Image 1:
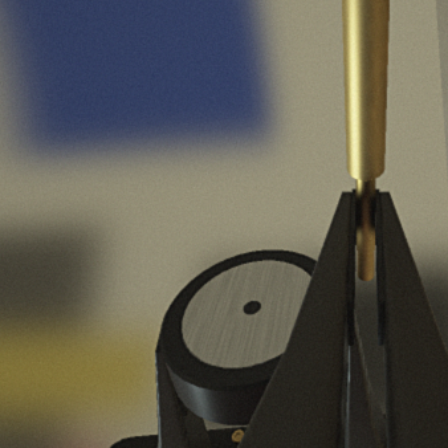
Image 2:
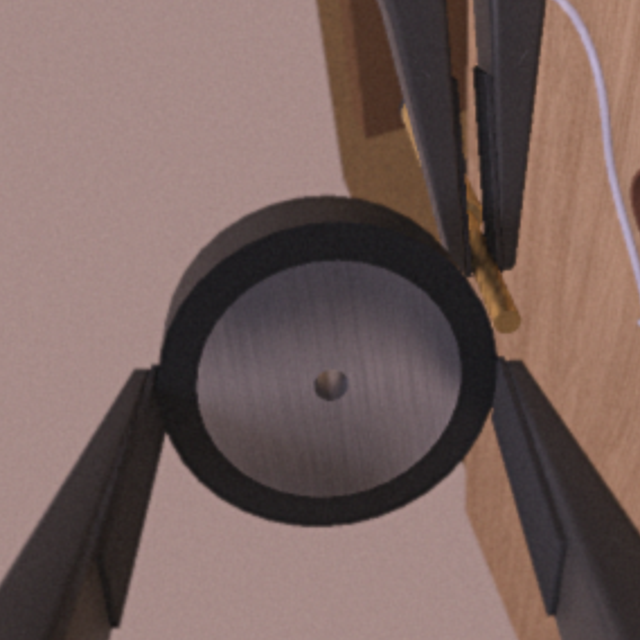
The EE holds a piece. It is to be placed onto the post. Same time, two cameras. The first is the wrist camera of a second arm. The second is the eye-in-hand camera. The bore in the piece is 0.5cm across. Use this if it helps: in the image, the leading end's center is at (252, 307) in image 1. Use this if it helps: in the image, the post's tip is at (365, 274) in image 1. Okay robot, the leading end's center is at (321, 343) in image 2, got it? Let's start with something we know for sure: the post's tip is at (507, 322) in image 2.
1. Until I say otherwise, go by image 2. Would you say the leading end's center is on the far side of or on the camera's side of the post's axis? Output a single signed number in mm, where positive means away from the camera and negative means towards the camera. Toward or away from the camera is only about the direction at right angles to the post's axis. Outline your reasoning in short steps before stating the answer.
Image 2: leading end at (321, 343), post at (507, 322)
Image 1: leading end at (252, 307), post at (365, 274)
Let g be the gap along the axis, d the offset away from image 2's camera, and s the offset to the right in image 2
s ≈ -29.8 mm
In image 2 it looks -7.7 mm out along the axis: 0.6 g + 0.79 d + 0.14 s = -7.7
In image 1 it looks 8.7 mm out along the axis: 0.61 g - 0.79 d + 0.11 s = 8.7
Solving: g = 7.0 mm, d = -9.8 mm
Final answer: -9.8
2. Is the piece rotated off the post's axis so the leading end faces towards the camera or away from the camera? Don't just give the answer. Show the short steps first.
If it were straight, the piece would be seen about 35° from end-on
It's seen about 26° from end-on
Its rear end leans 35 - 26 = 9° towards the camera, so its leading end points away from the camera
Final answer: Away
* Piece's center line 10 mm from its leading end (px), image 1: (258, 333)
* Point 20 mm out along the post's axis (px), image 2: (539, 398)
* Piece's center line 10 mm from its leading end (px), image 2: (328, 373)
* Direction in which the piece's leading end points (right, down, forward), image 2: [-0.12, -0.36, 0.92]
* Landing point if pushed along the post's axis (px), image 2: (319, 319)
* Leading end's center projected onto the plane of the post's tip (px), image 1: (248, 292)
